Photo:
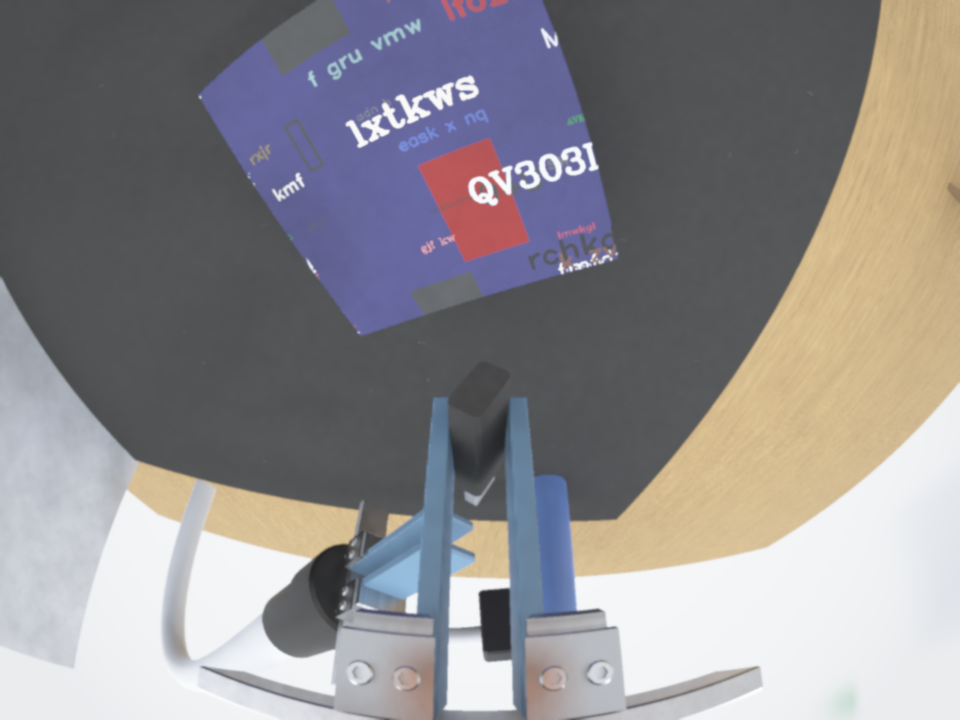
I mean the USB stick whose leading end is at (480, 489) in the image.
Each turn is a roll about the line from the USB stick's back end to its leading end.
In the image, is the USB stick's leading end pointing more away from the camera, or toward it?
away
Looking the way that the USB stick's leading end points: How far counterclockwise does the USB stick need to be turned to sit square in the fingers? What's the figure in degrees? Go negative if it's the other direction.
+31
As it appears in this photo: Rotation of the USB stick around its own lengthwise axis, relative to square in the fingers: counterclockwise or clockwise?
clockwise
